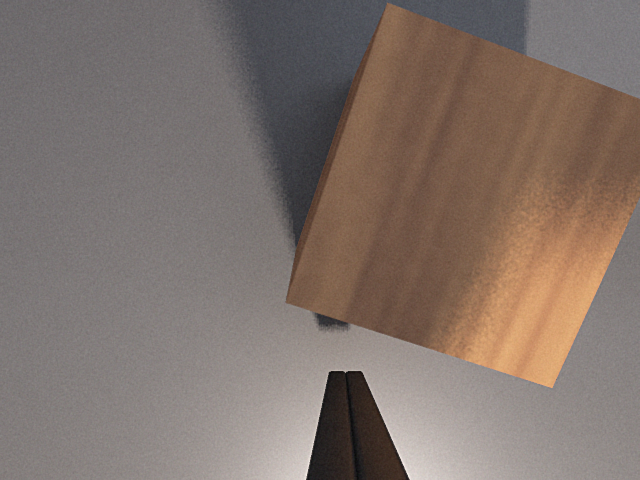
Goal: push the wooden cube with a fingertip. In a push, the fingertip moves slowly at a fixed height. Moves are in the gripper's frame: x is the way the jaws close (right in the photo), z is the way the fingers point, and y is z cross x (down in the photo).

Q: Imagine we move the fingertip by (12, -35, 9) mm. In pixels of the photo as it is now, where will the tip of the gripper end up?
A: (390, 261)

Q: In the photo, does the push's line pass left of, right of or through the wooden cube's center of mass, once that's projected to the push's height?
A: Through it

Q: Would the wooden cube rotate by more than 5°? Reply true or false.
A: false
